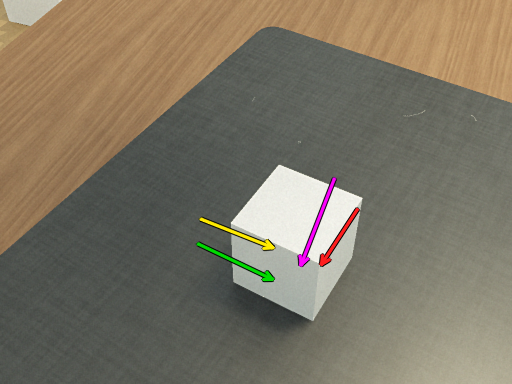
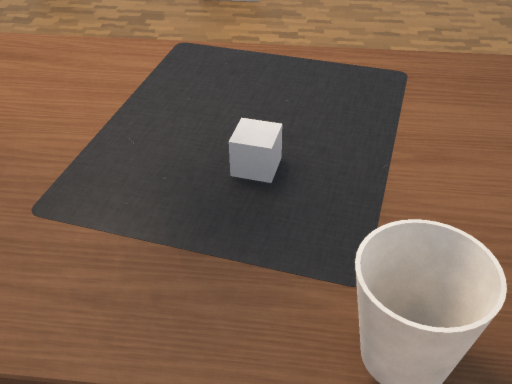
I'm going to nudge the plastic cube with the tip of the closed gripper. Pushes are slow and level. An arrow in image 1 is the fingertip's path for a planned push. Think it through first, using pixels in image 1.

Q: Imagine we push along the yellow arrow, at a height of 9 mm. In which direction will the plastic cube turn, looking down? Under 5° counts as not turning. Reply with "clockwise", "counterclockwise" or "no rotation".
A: Center of mass: (295, 241)
Path: (201, 219) to (272, 247)
The line of the push goes through the center of mass.
That leaves almost no lever to turn it.
Answer: no rotation
